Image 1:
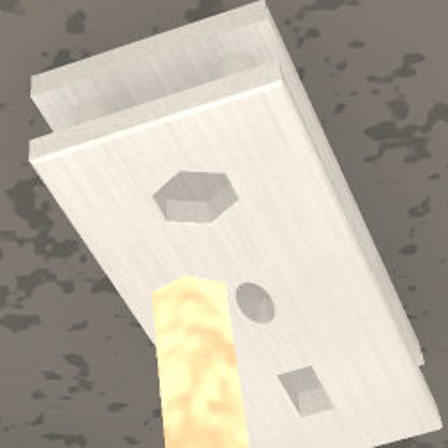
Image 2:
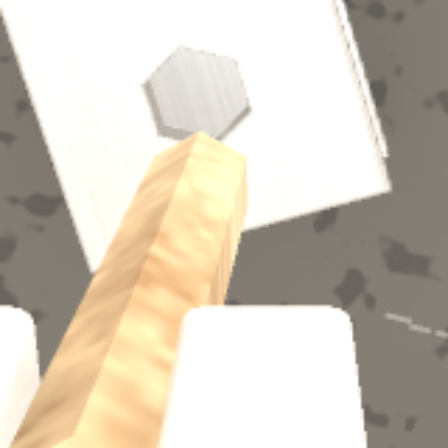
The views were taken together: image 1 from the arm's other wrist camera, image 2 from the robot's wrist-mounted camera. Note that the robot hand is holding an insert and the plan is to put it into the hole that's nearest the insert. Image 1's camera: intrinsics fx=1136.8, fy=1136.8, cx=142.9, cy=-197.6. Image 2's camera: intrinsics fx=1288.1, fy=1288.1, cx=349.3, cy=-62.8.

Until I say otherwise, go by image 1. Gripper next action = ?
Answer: Twist the insert 16 deg anticlockwise, as seen from its tail end. Shift the insert 1.8 mm to the right and 2.4 mm away from the viewer. Then push it straight in.
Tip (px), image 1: (189, 300)
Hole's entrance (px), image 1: (195, 199)
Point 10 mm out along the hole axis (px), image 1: (205, 280)
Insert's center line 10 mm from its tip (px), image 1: (201, 401)
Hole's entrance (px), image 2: (196, 99)
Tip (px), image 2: (200, 182)
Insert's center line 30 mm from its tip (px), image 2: (132, 370)
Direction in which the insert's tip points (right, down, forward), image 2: [0.01, -0.16, 0.99]
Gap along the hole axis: 13.6 mm
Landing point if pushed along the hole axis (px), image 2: (218, 125)
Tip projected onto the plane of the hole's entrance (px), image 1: (177, 186)

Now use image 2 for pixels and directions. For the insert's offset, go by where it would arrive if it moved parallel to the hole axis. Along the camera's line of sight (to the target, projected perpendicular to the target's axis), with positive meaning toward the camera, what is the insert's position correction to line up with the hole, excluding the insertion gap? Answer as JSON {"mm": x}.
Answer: {"mm": 1.7}

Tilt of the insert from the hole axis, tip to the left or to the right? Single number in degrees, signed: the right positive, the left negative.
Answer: 1

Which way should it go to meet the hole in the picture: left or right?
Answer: Left

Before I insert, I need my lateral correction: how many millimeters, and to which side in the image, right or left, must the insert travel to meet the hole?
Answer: 2.6 mm, left
